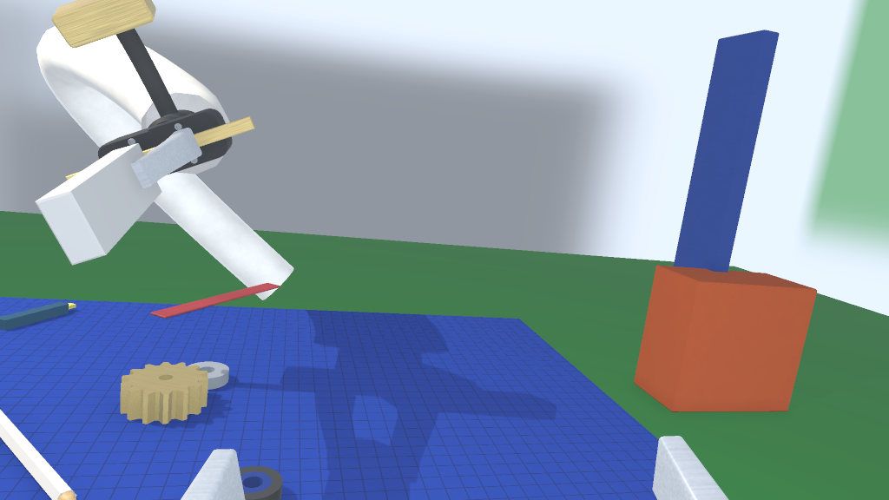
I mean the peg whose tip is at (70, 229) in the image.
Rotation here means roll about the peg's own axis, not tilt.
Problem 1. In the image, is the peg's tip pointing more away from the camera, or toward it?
Toward
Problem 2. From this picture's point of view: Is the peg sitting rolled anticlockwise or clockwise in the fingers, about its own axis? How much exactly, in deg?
2 deg clockwise
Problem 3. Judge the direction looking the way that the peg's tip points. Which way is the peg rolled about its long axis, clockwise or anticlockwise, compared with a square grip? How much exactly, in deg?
2 deg anticlockwise
